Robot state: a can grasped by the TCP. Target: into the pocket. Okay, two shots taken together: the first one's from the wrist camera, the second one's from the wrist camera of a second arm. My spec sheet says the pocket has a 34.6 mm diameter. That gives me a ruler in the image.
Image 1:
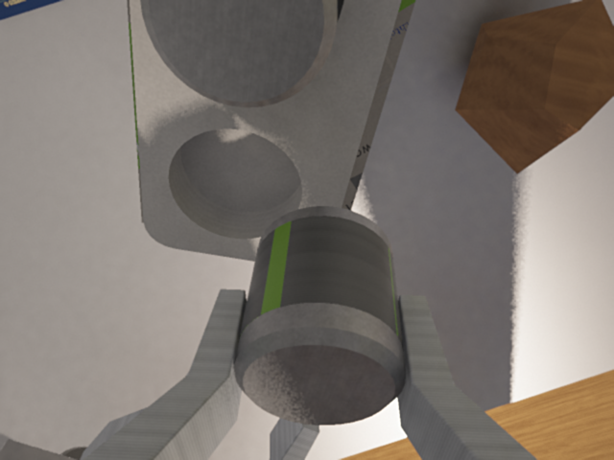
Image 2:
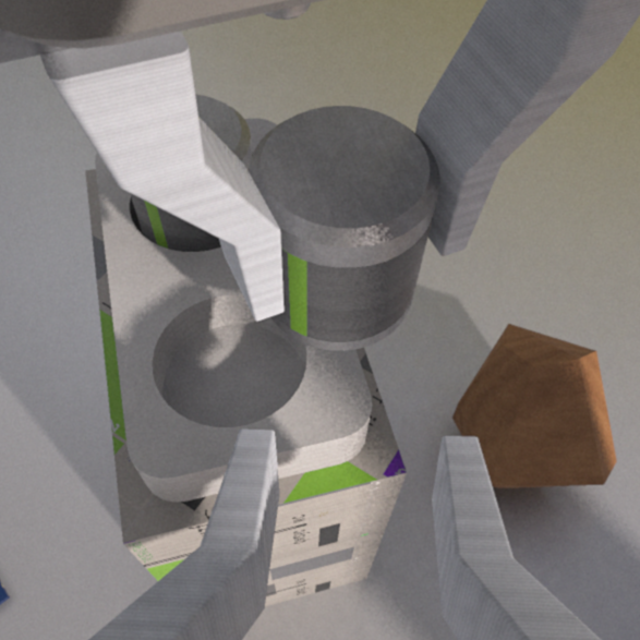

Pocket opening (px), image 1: (235, 189)
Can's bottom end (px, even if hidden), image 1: (324, 252)
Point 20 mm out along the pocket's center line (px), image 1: (221, 240)
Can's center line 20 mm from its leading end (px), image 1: (321, 321)
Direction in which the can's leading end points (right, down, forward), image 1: [0.06, -0.66, 0.74]
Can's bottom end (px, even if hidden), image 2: (336, 290)
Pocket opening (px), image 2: (230, 357)
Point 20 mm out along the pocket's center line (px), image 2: (220, 306)
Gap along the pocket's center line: 1.8 cm
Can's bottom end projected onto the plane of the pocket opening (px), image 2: (333, 337)
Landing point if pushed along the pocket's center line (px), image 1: (326, 205)
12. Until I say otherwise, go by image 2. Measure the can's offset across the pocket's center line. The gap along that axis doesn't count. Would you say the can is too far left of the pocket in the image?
No
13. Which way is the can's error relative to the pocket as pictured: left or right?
Right
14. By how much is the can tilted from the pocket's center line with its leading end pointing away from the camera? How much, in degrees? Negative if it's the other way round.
1
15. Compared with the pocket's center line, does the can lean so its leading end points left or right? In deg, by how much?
0 degrees
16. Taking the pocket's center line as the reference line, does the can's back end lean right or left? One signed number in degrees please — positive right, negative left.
0
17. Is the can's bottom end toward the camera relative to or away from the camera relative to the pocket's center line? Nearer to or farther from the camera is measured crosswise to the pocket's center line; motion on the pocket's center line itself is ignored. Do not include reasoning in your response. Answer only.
Away
